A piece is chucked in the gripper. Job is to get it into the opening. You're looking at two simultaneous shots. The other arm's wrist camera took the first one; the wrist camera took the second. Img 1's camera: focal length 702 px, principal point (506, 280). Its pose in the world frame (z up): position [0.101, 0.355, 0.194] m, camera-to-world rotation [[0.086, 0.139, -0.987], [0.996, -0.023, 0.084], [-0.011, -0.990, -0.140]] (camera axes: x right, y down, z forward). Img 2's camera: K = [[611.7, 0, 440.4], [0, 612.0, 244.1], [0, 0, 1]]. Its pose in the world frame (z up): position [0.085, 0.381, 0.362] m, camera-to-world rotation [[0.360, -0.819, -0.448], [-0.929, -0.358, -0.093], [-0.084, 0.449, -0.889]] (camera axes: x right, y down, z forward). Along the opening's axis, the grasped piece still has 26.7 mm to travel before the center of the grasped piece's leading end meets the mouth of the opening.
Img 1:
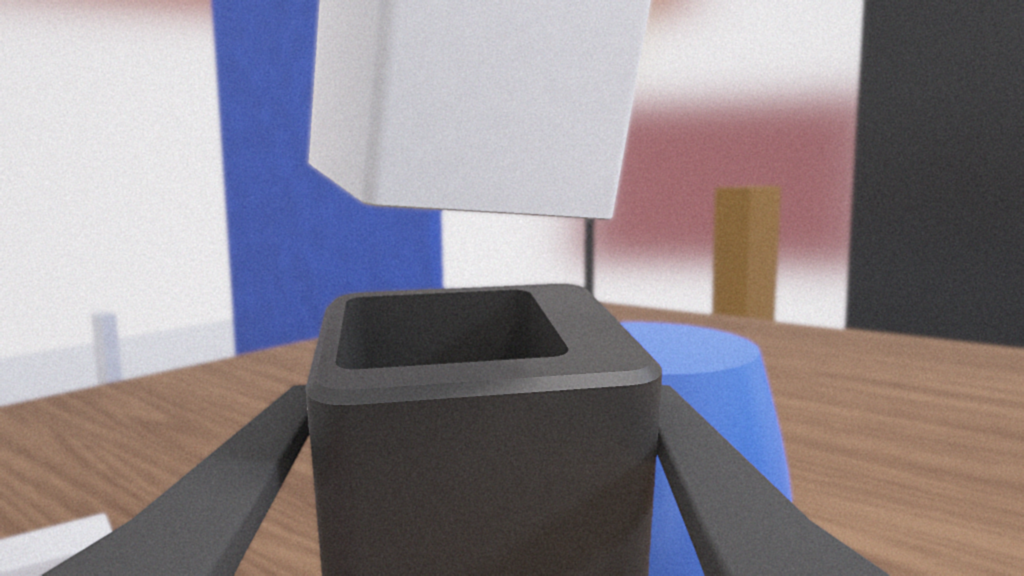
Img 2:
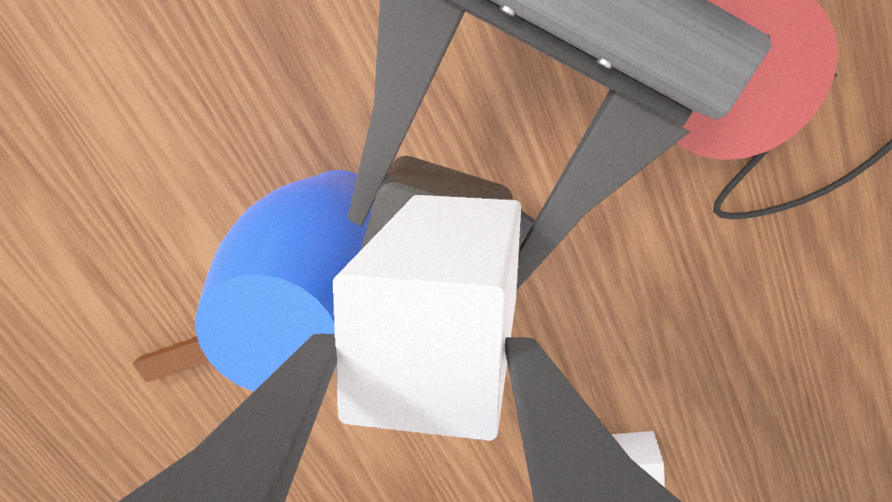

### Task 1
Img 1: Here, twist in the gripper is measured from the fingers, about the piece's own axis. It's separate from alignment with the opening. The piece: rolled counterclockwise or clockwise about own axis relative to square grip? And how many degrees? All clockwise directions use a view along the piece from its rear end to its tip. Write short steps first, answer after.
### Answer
Across its tip, its midline runs from (330, 181) to (554, 197)
Square in the fingers, that would run from (330, 181) to (554, 197)
So it's rolled about 0°
So: 0°
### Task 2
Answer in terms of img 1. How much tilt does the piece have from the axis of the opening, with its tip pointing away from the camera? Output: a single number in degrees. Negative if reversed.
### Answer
-1
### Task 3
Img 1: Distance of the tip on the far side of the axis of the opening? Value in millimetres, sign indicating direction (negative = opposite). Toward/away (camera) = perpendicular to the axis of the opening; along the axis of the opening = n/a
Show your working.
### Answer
Img 1: tip at (451, 190), opening at (446, 323)
Img 2: tip at (464, 250), opening at (445, 274)
Let g be the gap along the axis, d the offset away from img 1's camera, and s the offset to the right in img 1
s ≈ 1.1 mm
In img 1 it looks 18.5 mm out along the axis: 0.94 g + 0.34 d = 18.5
In img 2 it looks -7.8 mm out along the axis: 0.37 g + 0.88 d - 0.29 s = -7.8
Solving: g = 26.8 mm, d = -19.8 mm
So: -19.8
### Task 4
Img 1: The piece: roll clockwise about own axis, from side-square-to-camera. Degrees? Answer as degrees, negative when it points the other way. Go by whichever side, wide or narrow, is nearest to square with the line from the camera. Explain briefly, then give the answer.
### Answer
Across its tip, its midline runs from (330, 181) to (554, 197)
Square to the camera, that would run from (329, 174) to (568, 205)
So it's rolled about 23° counterclockwise
So: -23
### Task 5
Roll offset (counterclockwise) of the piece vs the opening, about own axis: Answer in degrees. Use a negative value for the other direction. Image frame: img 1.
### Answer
+16
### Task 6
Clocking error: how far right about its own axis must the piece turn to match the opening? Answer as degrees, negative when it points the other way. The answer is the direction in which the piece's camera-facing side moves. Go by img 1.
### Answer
-16
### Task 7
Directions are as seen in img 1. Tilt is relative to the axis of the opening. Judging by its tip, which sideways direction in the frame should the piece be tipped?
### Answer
Right
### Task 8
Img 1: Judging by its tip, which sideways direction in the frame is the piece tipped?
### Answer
Left
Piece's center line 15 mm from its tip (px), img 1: (464, 79)
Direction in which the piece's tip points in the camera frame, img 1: [-0.14, 0.96, 0.25]
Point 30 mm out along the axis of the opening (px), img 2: (443, 309)
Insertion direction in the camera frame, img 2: [0.03, -0.33, 0.94]
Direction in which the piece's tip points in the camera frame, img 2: [0.17, -0.29, 0.94]
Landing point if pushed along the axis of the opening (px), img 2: (463, 224)
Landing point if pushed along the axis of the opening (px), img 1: (454, 367)
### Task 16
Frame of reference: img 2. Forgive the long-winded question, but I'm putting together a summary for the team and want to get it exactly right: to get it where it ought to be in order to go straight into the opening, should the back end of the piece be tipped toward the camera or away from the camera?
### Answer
Away
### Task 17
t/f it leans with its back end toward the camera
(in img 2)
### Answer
true
